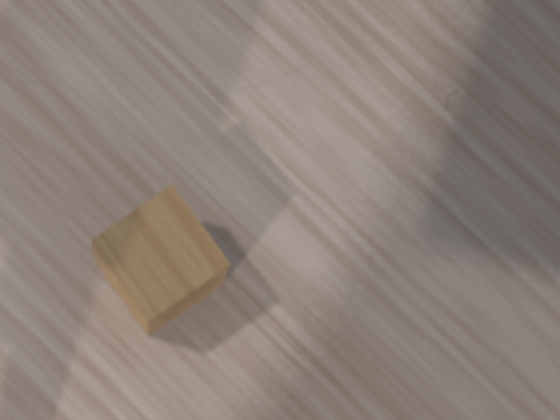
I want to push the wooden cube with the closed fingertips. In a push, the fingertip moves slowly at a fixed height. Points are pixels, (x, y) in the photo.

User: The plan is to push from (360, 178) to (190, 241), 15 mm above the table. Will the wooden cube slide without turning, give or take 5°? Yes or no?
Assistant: Yes
